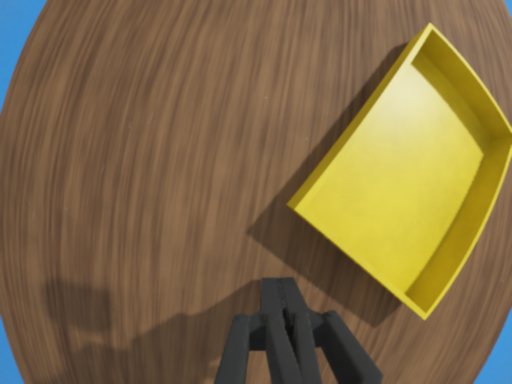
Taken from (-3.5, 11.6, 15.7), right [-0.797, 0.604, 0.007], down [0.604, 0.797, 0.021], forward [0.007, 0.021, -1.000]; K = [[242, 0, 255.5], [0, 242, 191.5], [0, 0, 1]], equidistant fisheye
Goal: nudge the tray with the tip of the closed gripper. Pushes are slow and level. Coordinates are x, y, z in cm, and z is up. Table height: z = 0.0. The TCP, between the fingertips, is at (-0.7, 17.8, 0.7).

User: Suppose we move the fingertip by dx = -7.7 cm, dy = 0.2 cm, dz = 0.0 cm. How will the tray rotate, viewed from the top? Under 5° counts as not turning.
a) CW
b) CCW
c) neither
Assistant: c

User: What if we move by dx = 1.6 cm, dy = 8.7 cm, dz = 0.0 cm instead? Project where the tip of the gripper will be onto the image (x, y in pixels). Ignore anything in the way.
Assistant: (322, 369)

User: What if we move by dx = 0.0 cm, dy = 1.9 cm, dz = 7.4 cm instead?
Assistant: (318, 383)

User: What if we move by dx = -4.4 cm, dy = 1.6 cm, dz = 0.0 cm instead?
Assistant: (343, 265)
